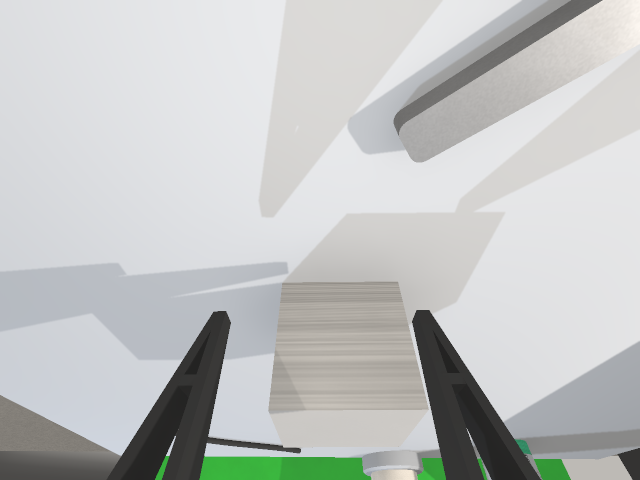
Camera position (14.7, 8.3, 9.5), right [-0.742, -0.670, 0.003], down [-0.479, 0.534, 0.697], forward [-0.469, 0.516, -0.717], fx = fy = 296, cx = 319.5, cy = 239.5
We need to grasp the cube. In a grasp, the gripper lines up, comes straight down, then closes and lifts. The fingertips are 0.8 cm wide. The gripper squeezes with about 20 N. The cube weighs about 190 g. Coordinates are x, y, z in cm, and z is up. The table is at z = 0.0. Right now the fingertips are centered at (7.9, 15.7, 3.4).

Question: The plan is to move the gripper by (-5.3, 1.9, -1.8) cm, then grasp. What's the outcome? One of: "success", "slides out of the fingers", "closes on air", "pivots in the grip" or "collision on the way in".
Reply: collision on the way in

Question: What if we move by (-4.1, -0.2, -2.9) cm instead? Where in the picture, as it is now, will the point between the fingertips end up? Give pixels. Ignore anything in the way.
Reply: (382, 293)

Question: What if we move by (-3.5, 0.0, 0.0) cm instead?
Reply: (381, 345)

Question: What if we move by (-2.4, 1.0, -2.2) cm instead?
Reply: (343, 302)

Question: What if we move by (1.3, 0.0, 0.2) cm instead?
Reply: (293, 308)
